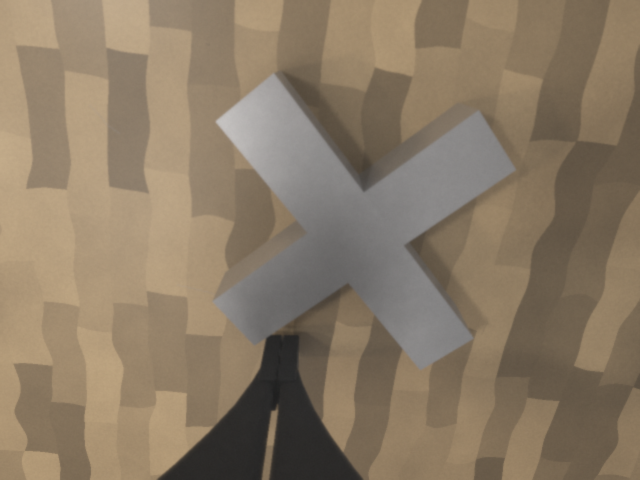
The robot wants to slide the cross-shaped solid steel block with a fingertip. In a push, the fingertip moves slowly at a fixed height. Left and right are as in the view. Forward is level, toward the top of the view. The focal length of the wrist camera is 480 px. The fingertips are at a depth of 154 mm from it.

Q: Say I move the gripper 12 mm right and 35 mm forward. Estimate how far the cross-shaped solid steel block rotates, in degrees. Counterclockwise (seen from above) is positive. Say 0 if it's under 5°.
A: -17

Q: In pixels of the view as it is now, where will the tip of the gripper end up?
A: [321, 247]

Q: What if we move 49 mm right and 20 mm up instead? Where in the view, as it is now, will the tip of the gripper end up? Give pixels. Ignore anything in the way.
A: [452, 391]

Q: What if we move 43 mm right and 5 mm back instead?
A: [416, 361]

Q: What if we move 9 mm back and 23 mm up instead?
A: [277, 424]
